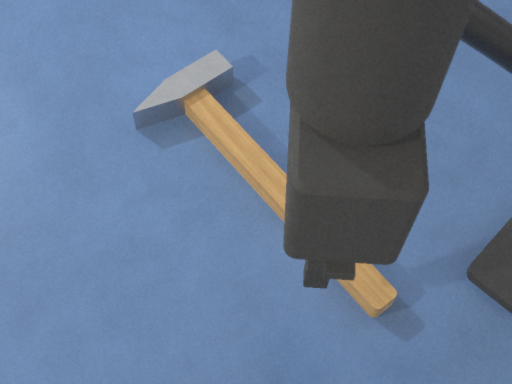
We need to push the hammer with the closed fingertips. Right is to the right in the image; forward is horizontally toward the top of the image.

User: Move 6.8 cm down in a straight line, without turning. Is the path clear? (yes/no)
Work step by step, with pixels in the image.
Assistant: Path of the gripper's tip: (315, 278) to (306, 315)
Height above the table: 5.8 cm to -1.0 cm
After 5.9 cm, a finger hits the table at (317, 319).
Answer: no
